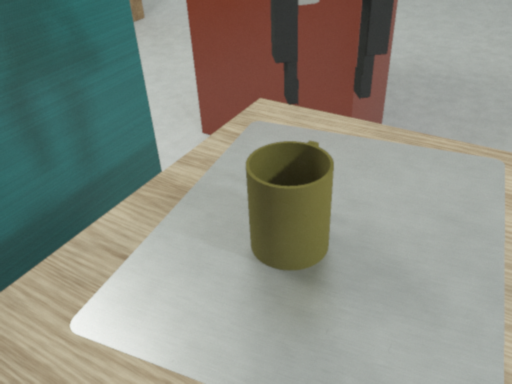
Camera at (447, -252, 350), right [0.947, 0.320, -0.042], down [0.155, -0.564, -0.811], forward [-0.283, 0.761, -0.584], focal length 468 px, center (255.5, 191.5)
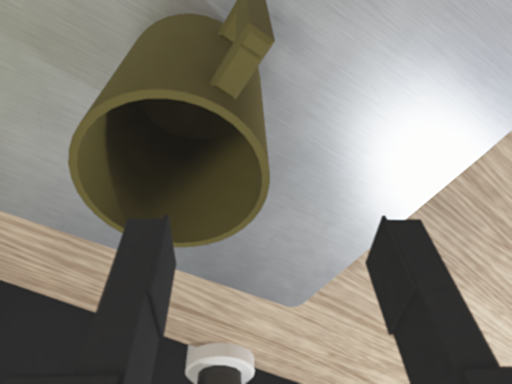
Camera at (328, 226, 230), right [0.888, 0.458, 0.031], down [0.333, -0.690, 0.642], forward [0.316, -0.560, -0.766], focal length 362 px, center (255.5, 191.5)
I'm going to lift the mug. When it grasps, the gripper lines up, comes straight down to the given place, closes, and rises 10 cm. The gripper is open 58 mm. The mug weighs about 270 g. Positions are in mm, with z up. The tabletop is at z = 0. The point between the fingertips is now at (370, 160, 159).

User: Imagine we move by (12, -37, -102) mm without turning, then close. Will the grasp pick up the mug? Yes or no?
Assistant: Yes

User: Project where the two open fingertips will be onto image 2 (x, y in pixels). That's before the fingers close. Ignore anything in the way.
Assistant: (198, 152) and (299, 153)

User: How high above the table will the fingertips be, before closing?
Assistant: 57 mm

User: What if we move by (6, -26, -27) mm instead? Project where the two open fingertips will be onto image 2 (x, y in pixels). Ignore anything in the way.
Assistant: (174, 233) and (322, 233)

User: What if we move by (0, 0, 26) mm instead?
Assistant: (156, 322) and (402, 319)

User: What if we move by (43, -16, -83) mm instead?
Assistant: (264, 164) and (373, 165)
